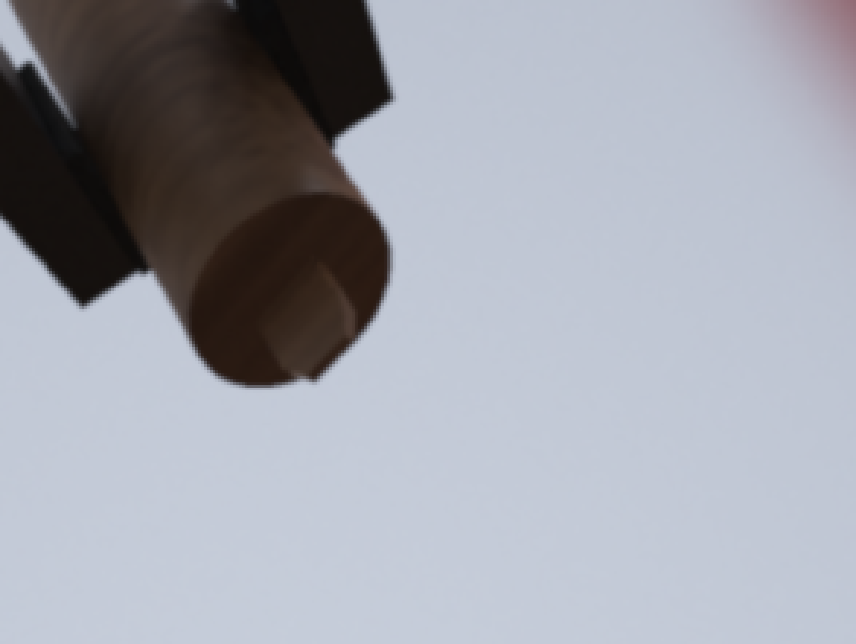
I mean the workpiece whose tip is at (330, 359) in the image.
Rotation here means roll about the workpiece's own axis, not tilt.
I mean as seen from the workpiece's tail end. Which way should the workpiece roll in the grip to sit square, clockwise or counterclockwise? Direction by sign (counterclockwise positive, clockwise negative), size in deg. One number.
20
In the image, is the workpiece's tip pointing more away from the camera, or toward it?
Toward
